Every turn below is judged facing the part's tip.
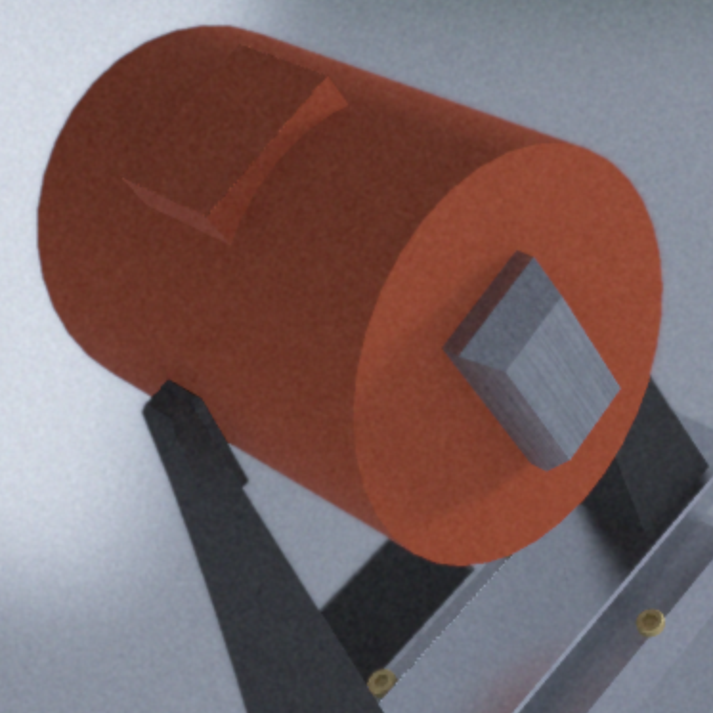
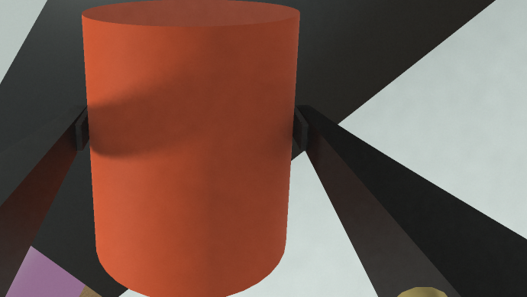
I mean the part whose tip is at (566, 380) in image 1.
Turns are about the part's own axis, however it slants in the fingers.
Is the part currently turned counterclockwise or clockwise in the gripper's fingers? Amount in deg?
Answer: counterclockwise, 11.7°

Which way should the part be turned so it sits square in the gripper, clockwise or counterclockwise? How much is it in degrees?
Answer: clockwise, 11.7°
